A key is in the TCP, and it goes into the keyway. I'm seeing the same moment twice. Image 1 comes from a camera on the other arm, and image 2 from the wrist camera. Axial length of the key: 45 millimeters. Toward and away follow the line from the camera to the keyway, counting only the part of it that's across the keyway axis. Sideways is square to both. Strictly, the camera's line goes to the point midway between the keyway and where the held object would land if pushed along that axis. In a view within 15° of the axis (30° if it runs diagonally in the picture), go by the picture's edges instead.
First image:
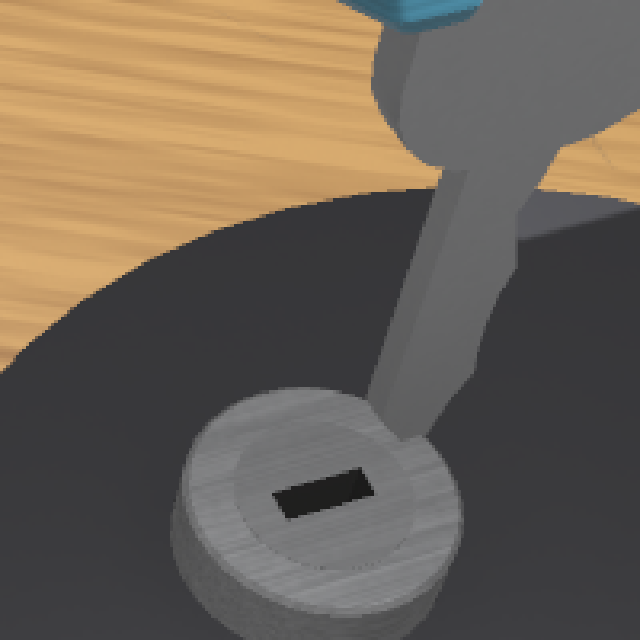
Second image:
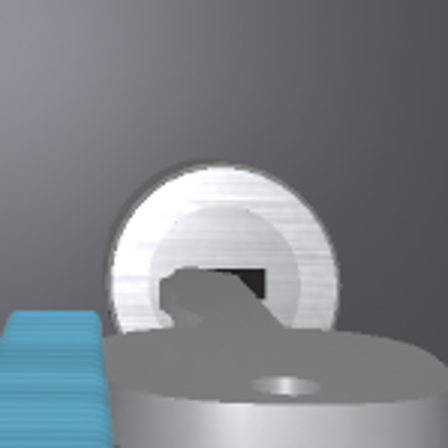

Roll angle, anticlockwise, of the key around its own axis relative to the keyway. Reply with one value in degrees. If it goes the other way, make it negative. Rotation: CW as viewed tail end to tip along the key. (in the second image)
1
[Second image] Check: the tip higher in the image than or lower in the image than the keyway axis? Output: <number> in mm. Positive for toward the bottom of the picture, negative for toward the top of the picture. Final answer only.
-1
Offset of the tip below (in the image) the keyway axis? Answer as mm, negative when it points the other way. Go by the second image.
-1
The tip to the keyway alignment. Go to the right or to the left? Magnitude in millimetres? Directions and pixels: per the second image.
4 mm right
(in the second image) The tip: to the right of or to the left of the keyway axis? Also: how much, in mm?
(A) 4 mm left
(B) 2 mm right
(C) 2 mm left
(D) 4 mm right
A
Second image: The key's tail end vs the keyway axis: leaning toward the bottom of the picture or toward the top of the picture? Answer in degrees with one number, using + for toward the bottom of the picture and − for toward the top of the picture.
1
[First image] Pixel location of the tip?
(406, 426)
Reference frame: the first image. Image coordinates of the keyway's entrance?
(323, 494)
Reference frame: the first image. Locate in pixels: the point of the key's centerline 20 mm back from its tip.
(485, 211)
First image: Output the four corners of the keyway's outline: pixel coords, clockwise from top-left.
(270, 493), (360, 467), (376, 495), (286, 520)
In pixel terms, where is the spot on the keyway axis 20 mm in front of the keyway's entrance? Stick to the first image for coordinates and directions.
(391, 300)
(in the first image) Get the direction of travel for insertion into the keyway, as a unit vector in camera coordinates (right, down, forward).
[-0.05, 0.59, 0.80]
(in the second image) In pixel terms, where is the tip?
(189, 282)
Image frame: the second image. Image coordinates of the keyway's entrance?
(224, 284)
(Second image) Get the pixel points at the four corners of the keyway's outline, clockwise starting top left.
(182, 267), (266, 269), (266, 300), (182, 298)
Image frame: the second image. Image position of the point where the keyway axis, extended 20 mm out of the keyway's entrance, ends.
(265, 327)
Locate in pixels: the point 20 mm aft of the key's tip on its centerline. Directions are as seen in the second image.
(226, 333)
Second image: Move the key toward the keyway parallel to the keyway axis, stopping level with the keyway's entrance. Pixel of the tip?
(178, 268)
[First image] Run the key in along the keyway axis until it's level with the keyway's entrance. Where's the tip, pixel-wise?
(380, 492)
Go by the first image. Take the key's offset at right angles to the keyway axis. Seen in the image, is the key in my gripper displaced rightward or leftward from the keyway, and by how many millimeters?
Rightward, 4 mm
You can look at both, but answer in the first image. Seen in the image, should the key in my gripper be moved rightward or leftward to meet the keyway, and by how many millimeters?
Leftward, 4 mm
